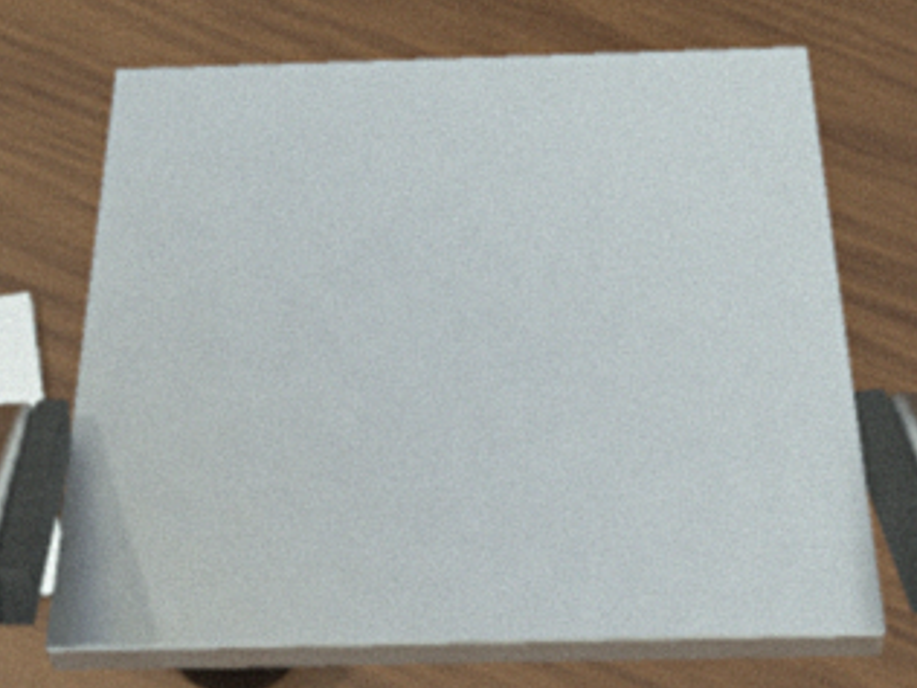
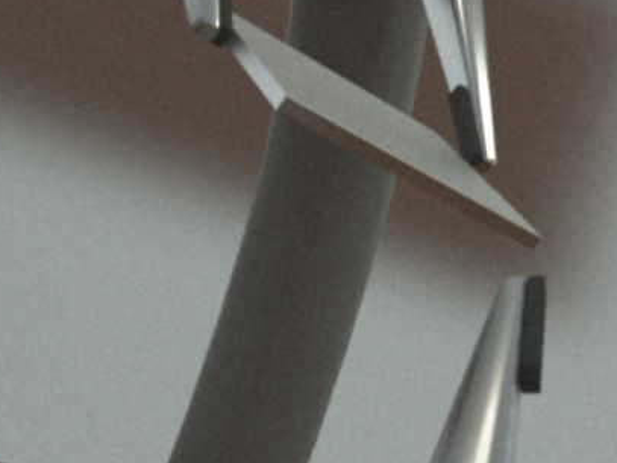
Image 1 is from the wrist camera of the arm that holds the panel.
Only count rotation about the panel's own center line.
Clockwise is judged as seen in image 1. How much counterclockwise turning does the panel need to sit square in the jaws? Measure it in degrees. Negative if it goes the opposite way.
-3
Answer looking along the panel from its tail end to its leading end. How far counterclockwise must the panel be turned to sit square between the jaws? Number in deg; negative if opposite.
-3
